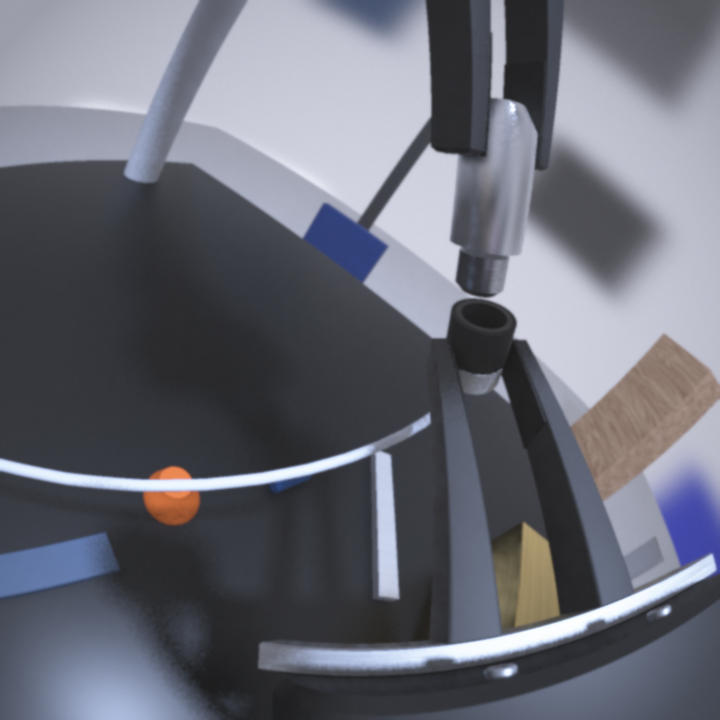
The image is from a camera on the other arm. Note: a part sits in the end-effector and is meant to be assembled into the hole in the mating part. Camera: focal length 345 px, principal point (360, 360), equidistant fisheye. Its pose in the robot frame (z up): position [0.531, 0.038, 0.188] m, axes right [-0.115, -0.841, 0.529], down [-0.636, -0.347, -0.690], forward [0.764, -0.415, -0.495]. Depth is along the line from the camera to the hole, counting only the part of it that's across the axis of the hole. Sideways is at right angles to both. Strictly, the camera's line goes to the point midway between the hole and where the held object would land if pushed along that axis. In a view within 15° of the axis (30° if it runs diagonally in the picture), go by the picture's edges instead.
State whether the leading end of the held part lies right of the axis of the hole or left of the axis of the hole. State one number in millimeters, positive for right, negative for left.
-3.4

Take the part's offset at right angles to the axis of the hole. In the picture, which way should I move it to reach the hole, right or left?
right

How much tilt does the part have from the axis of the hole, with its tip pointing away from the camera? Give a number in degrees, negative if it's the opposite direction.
-8

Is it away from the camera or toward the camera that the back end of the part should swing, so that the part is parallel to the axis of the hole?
toward

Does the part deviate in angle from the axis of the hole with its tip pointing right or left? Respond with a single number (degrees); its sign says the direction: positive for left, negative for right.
-1

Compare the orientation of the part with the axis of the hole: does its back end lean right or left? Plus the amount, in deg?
left, 1°

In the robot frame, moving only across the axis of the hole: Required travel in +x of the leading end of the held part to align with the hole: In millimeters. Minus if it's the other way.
-0.7

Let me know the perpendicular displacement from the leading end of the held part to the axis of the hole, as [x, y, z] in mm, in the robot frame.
[-0.7, -3.0, 1.9]

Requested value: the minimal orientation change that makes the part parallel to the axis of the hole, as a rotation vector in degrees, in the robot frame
[-3, -6, 4]

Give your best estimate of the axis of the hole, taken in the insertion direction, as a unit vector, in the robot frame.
[0.00, -0.53, -0.85]
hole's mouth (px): (484, 315)
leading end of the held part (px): (478, 291)
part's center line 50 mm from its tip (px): (499, 118)
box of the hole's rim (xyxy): [461, 303, 507, 328]
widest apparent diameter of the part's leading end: 34 px
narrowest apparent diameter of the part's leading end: 11 px
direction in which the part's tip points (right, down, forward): [-0.03, 0.85, 0.53]
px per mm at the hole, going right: 3.2

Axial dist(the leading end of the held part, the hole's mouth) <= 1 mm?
no
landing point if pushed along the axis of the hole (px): (473, 314)
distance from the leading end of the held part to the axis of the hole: 3.6 mm
